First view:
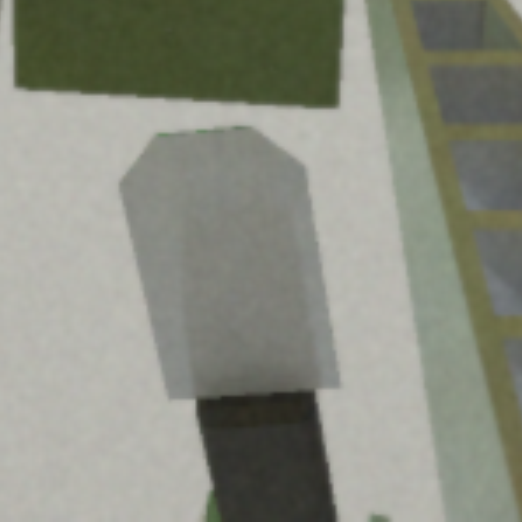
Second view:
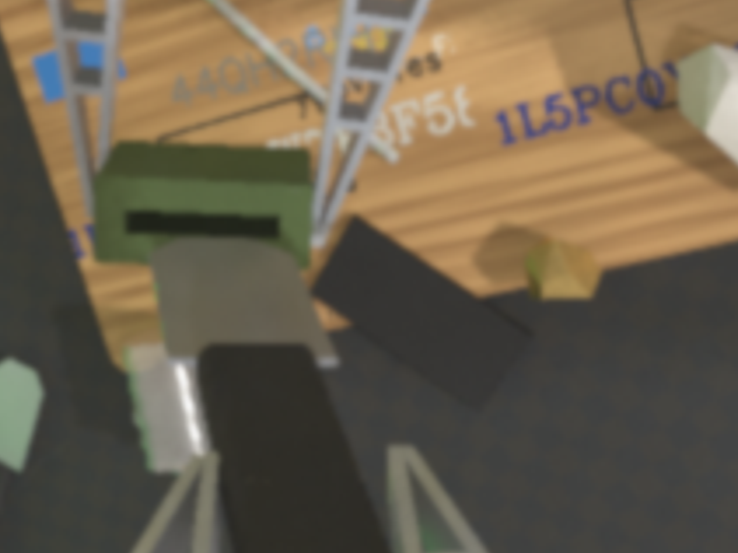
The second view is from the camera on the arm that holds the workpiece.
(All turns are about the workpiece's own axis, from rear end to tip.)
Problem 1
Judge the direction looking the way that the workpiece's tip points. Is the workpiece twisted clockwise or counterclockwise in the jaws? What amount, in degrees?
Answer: clockwise, 6°
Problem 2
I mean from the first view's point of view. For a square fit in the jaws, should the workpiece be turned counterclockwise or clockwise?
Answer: clockwise
